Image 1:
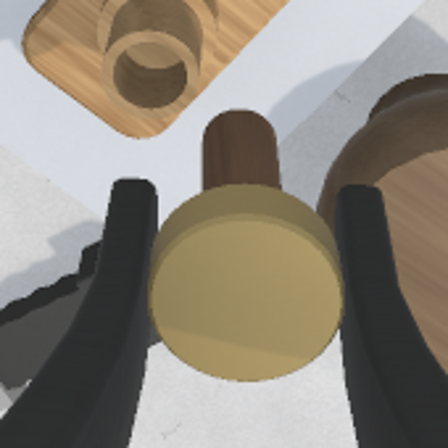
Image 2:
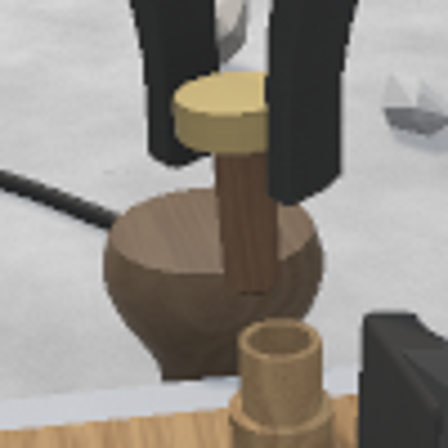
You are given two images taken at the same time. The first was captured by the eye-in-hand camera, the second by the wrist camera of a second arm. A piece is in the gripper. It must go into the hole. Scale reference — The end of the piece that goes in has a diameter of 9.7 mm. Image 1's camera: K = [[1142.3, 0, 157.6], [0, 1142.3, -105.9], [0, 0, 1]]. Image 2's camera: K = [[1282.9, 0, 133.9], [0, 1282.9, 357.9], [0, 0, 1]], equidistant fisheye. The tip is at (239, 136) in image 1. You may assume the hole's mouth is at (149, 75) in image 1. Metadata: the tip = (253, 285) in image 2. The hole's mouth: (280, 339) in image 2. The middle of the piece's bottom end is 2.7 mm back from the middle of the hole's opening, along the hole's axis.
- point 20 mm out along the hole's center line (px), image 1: (136, 157)
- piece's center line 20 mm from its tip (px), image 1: (242, 223)
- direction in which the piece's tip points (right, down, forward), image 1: [0.05, -0.30, 0.95]
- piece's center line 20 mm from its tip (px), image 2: (244, 175)
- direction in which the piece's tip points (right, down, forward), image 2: [0.11, 0.85, 0.52]
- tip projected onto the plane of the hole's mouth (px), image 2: (253, 300)
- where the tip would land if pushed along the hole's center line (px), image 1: (239, 126)
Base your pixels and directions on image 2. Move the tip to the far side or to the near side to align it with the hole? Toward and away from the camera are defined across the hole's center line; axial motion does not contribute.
near side
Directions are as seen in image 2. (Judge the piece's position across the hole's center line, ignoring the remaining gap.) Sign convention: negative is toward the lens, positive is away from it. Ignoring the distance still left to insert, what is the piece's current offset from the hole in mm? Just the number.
13.3
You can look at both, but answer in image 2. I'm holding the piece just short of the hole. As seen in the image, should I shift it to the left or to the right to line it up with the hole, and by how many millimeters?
To the right, 4.1 mm
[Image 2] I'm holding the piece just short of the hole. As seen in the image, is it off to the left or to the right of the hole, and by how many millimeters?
To the left, 4.1 mm
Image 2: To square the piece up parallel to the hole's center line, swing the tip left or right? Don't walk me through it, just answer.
left
